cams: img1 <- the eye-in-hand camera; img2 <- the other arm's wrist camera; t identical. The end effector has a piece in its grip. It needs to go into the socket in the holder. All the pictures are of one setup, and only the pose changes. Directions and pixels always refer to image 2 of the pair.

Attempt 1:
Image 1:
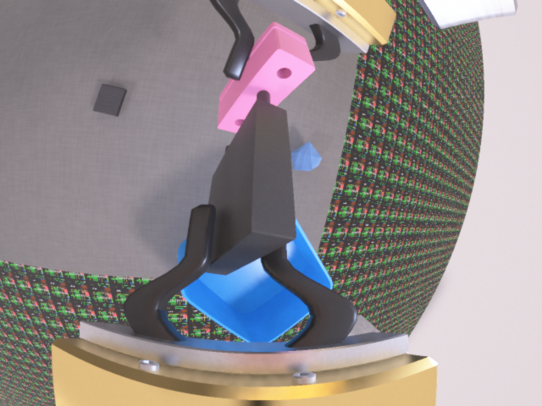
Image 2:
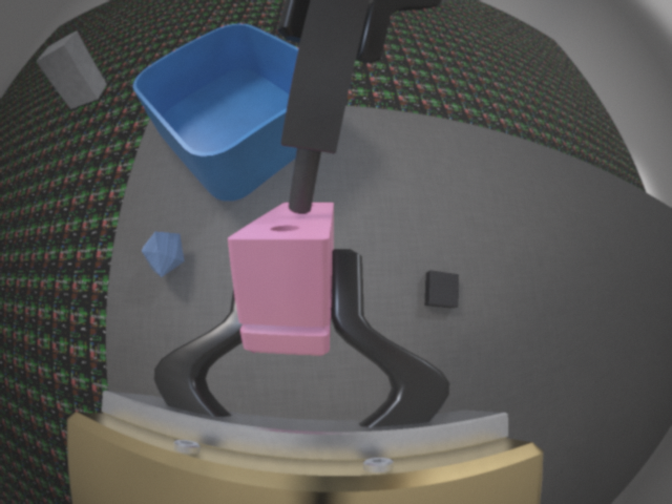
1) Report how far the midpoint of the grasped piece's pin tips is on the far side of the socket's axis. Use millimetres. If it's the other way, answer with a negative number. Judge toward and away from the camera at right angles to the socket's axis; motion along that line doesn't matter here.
+12.4

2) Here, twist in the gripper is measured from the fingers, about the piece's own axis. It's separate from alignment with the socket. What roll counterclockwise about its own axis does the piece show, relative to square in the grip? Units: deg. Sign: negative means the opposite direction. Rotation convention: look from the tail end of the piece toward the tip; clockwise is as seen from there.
-28.2

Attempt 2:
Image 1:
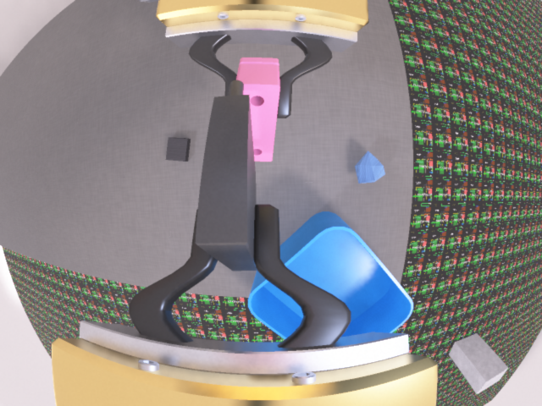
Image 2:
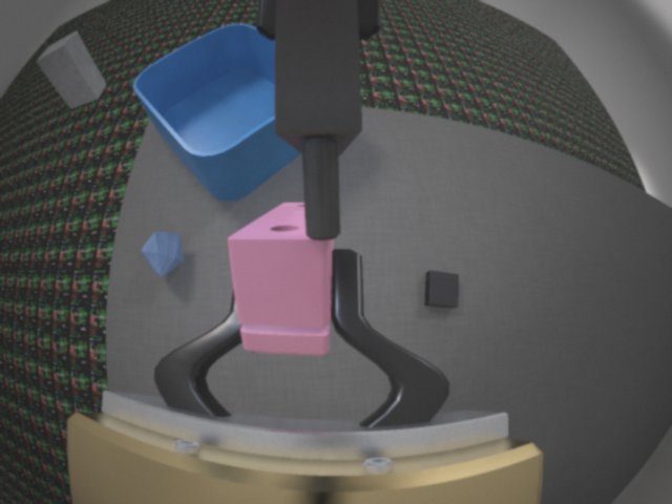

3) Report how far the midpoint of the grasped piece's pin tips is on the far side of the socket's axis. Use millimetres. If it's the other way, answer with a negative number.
-9.2

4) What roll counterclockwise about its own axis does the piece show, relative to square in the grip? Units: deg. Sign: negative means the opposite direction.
0.0

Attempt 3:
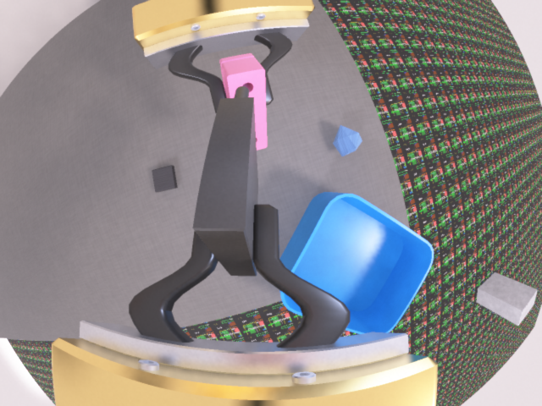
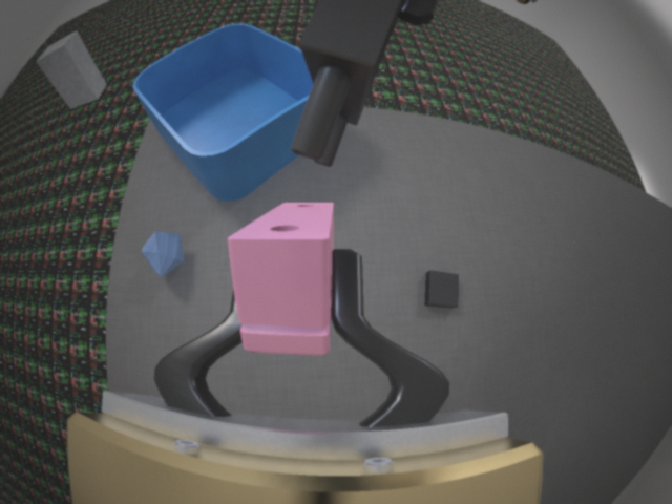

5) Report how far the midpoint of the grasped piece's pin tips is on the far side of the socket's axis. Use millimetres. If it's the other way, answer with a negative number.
-7.1

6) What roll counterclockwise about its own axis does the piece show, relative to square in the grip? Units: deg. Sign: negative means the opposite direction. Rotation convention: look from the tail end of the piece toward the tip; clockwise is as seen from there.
0.0

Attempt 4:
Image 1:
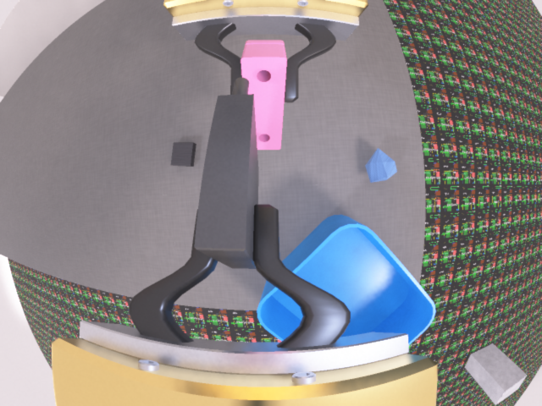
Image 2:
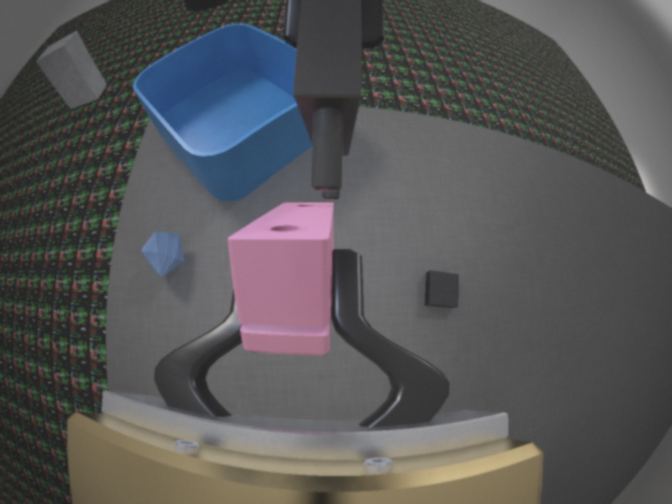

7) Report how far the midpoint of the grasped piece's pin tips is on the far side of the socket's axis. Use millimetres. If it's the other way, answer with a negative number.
-2.2

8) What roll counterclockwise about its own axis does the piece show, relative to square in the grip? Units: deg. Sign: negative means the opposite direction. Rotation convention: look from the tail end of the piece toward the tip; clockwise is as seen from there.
0.0

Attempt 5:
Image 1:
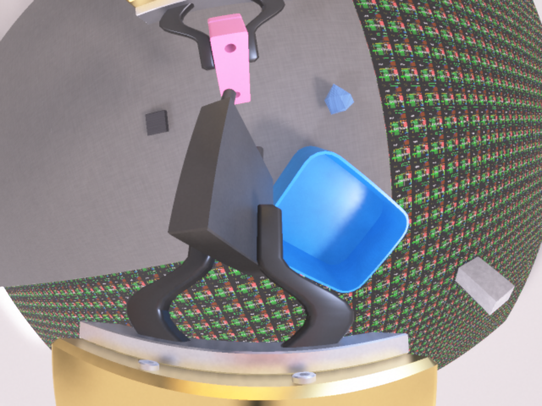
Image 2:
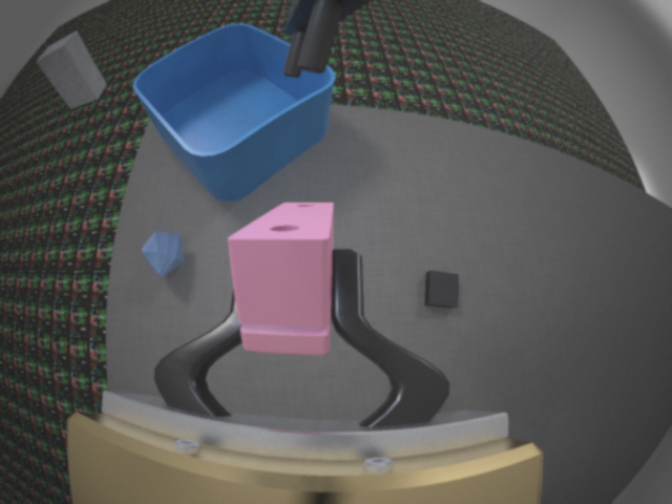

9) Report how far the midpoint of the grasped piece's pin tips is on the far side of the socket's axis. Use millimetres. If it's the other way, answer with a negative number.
0.0

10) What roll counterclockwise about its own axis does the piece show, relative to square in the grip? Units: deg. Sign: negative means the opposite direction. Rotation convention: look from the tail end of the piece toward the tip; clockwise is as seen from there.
+17.4

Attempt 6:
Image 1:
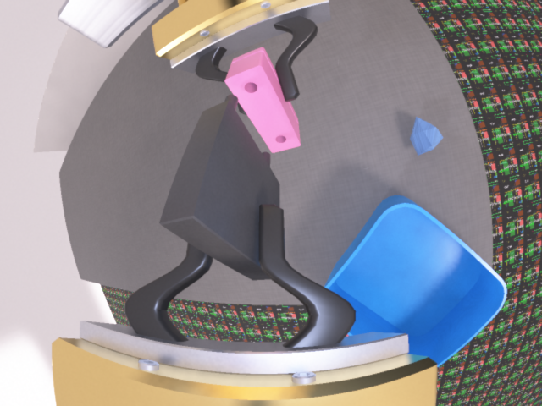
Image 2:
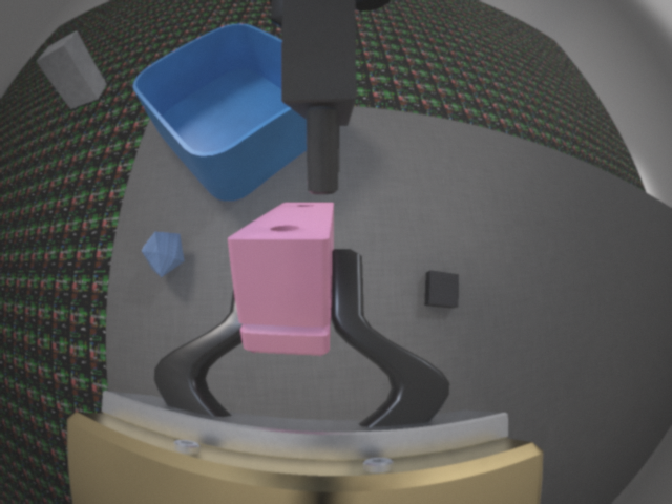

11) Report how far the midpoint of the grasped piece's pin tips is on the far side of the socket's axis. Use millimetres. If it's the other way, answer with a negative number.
-2.4

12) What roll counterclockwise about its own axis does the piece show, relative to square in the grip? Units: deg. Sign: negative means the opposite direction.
+23.0
